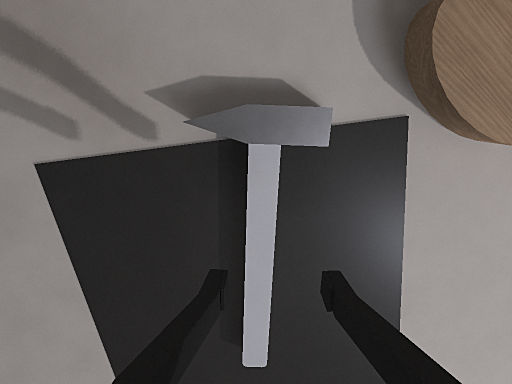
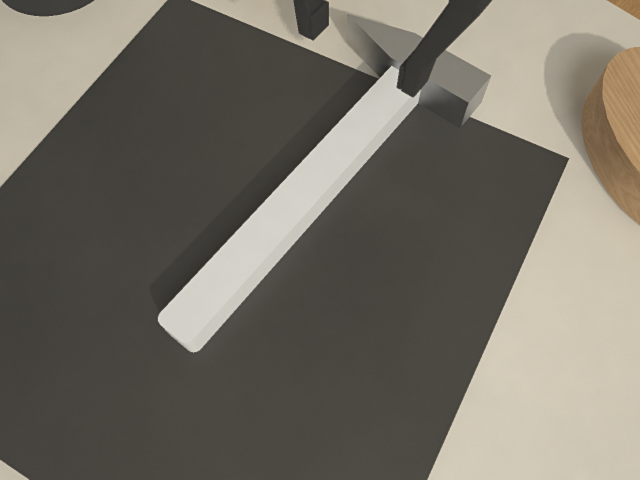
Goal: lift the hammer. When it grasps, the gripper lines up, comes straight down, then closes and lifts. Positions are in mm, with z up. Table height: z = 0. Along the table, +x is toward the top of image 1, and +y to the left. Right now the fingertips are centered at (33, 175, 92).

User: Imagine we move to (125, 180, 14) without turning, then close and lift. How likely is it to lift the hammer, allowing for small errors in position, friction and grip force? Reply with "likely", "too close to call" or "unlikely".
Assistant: unlikely

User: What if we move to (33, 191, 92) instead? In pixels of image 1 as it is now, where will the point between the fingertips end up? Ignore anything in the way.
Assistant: (244, 280)

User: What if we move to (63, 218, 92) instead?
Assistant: (186, 227)
